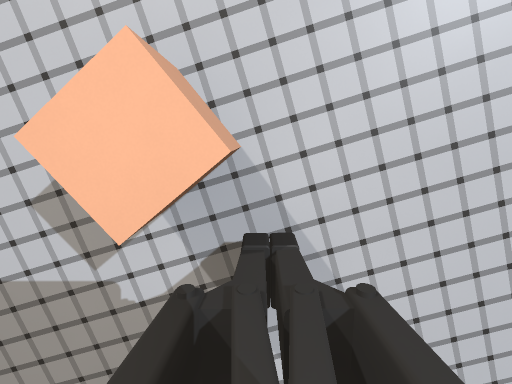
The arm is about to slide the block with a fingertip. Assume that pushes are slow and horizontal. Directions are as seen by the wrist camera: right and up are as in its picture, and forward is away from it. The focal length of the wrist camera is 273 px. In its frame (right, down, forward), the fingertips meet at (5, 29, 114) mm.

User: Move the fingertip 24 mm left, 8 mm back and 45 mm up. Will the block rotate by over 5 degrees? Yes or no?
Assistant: Yes

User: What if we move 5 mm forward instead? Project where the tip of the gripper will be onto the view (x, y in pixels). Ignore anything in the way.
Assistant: (268, 259)

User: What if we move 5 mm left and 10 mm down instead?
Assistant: (256, 286)

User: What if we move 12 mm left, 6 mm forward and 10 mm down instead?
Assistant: (241, 281)

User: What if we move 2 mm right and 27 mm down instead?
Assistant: (274, 325)

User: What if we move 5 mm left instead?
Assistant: (256, 261)
